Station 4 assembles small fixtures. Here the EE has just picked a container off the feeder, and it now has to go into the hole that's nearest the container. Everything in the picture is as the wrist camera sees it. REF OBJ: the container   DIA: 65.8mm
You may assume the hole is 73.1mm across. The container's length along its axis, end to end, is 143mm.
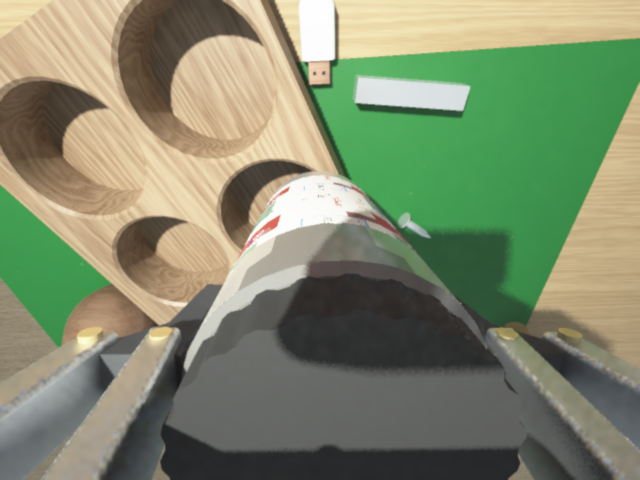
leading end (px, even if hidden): x=319, y=227
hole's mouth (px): x=280, y=219
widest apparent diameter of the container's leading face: 103 px
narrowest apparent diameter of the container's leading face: 99 px
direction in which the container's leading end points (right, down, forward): [-0.03, -0.35, 0.93]
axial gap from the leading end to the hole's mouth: 9 mm
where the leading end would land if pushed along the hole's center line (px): x=318, y=219
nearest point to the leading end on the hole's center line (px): x=279, y=227

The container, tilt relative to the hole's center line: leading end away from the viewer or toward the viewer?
away

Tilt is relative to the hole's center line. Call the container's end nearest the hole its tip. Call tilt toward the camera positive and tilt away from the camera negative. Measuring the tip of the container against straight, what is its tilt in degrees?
-14°

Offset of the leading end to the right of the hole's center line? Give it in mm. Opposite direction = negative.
24

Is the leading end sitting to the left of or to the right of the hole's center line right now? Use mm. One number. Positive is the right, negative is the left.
24
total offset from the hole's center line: 24 mm
